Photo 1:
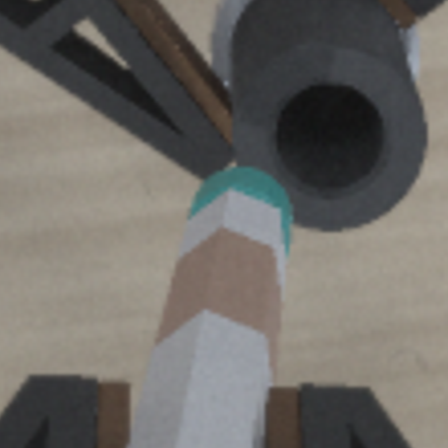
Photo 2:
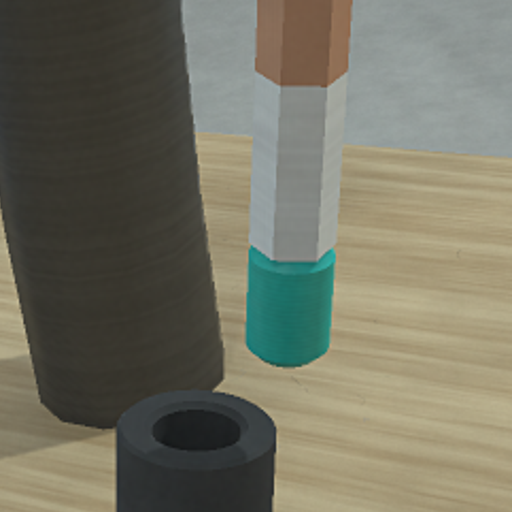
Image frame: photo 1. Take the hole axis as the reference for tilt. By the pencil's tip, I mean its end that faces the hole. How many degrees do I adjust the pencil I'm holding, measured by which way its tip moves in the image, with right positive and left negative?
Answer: -2°

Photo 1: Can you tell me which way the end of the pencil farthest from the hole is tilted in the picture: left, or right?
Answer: Left

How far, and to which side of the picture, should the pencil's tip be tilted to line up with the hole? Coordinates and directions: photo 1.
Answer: 2° to the left

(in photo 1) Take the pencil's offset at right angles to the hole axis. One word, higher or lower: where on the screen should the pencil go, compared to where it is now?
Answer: higher

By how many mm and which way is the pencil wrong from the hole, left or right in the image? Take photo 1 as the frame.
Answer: 7 mm left

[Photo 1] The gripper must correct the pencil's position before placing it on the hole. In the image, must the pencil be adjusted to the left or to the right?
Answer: To the right

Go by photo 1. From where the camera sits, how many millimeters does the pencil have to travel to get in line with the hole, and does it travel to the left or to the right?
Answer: 7 mm, to the right

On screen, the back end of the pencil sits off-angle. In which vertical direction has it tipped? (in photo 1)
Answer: Up
